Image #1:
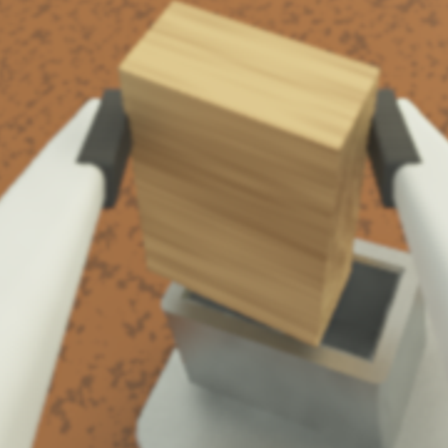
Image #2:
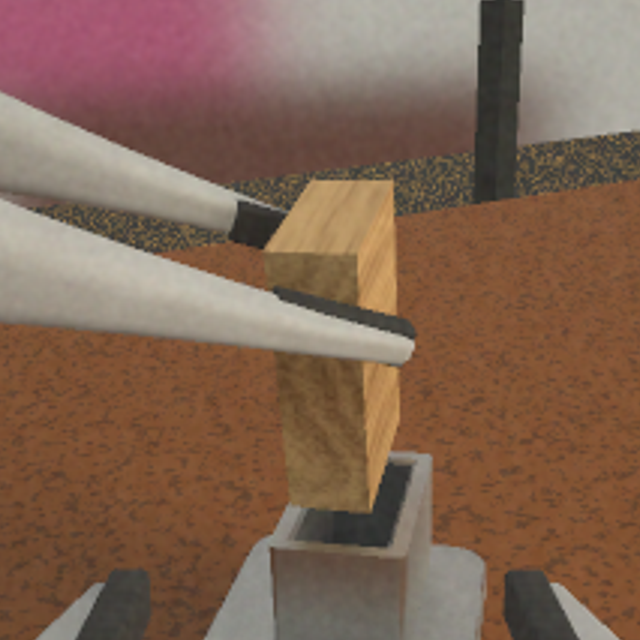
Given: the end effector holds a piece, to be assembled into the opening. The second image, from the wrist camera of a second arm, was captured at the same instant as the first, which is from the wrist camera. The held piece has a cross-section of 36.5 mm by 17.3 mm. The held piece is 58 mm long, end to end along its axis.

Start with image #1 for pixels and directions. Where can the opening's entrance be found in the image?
[292, 283]

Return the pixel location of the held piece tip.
[248, 271]

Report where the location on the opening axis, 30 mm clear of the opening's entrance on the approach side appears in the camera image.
[273, 186]

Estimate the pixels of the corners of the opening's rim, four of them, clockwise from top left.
[227, 220], [399, 270], [368, 357], [185, 296]

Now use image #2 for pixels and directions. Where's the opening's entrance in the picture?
[356, 496]

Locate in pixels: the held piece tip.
[348, 460]

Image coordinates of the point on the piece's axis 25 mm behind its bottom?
[341, 364]

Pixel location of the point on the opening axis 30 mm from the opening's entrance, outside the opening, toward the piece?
[354, 370]

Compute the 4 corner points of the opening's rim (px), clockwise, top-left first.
[331, 455], [412, 460], [387, 545], [292, 537]

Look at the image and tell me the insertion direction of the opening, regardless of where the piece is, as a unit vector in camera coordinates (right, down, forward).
[0.03, 0.89, 0.45]

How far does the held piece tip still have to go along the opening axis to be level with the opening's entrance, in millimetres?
5 mm

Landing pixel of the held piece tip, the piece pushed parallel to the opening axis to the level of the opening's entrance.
[348, 480]

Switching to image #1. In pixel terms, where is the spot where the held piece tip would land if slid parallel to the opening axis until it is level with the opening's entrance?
[252, 286]

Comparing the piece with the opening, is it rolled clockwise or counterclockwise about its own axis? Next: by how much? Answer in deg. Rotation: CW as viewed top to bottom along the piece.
clockwise, 2°

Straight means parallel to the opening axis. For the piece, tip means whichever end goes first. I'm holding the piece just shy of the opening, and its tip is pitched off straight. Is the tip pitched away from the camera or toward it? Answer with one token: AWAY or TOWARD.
AWAY

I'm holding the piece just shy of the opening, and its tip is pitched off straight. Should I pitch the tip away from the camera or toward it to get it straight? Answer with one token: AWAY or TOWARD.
TOWARD

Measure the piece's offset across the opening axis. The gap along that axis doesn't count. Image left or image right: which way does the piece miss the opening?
Image left

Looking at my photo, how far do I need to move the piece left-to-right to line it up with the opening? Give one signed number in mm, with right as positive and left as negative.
+8 mm

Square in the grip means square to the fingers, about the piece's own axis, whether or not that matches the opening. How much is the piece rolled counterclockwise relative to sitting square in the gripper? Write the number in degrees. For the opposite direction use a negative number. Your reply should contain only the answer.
-26

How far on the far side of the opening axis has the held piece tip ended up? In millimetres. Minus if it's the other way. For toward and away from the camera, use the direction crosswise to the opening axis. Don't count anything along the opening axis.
1

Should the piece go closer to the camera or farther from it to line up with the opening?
Closer

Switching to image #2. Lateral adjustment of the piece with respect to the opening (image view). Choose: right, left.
Right

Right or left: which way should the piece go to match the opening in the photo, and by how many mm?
Right, 2 mm
